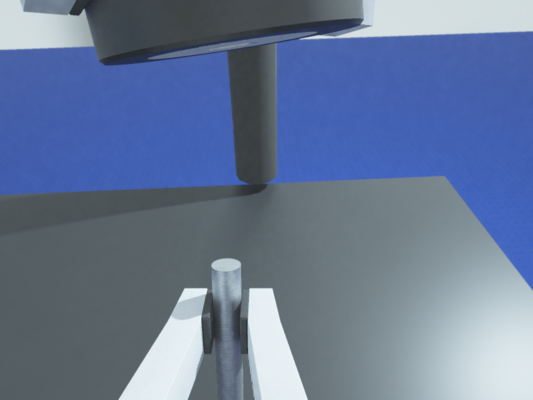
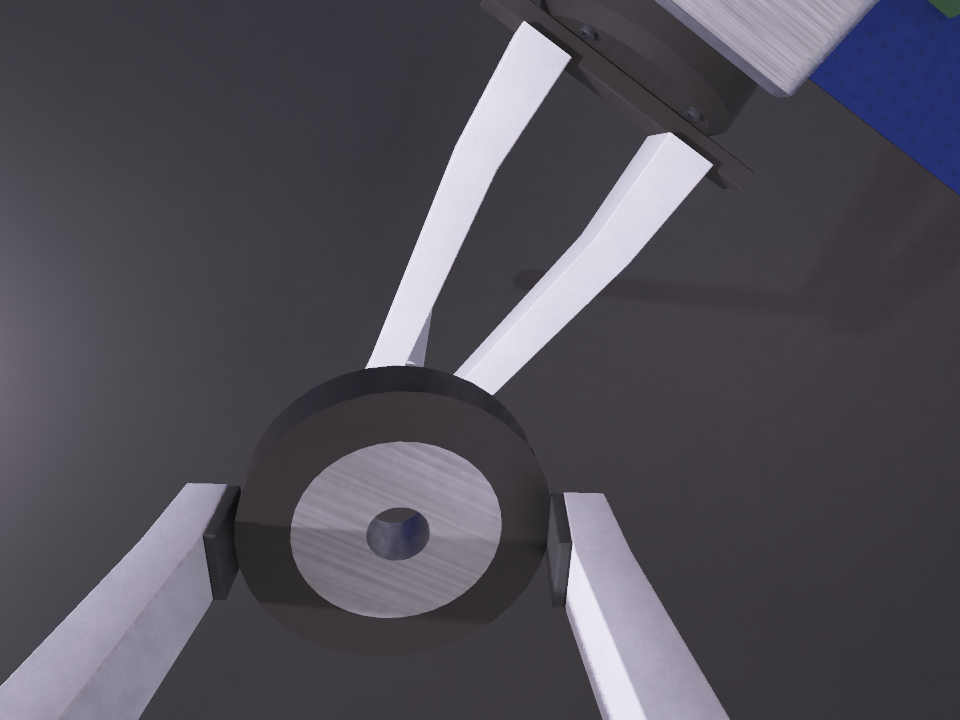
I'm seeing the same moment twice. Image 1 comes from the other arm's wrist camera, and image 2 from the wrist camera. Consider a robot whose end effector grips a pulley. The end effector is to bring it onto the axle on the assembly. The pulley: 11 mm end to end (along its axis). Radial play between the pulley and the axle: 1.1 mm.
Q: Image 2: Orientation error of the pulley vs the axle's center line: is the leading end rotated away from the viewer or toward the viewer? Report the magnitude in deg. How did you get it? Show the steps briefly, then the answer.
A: If it were straight, the pulley would be seen about 31° from end-on
It's seen about 33° from end-on
Its back end leans 33 - 31 = 2° away from the viewer, so its leading end points toward the viewer
Answer: toward, 2°

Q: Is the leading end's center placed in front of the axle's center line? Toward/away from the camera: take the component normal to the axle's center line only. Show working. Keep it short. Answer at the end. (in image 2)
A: Image 2: leading end at [394, 498], axle at [392, 443]
Image 1: leading end at [233, 46], axle at [226, 264]
Let g be the gap along the axis, d the offset away from image 2's camera, and s the offset to the right in image 2
s ≈ 2.8 mm
In image 2 it looks 10.0 mm out along the axis: 0.45 g + 0.89 d - 0.01 s = 10.0
In image 1 it looks 46.3 mm out along the axis: 0.9 g + 0.42 d - 0.12 s = 46.3
Solving: g = 60.9 mm, d = -19.5 mm
Answer: yes

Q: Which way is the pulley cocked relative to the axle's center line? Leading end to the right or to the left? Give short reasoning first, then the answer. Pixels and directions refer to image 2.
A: Leading end at [394, 498]
10 mm back along its center line: [397, 529]
If it were straight, that would be at [389, 527]
The difference has a component of 8.5 px to the right
At about 5.67 px/mm, that's 8.5 / 5.67 = 1.5 mm
Its back end leans asin(1.5 / 10) = 9° that way, so its leading end points to the left
Answer: left

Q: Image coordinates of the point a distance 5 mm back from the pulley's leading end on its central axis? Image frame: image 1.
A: [228, 21]

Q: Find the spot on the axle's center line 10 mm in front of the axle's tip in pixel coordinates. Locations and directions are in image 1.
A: [225, 233]

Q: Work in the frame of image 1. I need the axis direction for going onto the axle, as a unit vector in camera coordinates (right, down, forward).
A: [0.00, 0.96, 0.29]

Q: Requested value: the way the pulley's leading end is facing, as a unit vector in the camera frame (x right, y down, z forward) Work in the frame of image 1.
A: [0.15, 0.94, 0.32]

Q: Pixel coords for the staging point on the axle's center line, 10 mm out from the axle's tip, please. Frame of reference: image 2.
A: [389, 460]

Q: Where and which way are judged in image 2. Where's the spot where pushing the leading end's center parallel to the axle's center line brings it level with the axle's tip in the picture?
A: [415, 381]

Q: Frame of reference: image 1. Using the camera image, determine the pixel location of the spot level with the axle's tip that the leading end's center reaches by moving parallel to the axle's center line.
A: [238, 297]

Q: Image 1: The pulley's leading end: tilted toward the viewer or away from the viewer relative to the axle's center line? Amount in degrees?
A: away, 1°

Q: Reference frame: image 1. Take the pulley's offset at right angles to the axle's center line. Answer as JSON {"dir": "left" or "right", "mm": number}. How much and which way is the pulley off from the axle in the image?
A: {"dir": "right", "mm": 3.1}

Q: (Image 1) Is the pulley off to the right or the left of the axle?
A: It's off to the right.
